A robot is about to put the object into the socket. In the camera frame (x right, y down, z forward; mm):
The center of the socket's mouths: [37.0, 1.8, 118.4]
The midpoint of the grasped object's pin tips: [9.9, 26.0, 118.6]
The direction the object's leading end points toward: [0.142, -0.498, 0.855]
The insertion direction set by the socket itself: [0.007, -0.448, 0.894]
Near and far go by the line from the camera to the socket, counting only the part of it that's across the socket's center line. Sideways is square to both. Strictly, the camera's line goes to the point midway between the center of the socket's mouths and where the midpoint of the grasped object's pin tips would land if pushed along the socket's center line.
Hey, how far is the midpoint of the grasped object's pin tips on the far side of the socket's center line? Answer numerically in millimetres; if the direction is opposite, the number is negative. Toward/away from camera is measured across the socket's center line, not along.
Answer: 11.6

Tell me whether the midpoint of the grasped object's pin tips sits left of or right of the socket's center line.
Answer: Left

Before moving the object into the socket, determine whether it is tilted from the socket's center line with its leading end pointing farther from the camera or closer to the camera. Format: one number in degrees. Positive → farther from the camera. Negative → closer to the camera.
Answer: -1

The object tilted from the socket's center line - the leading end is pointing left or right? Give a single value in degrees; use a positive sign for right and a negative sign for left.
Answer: 9
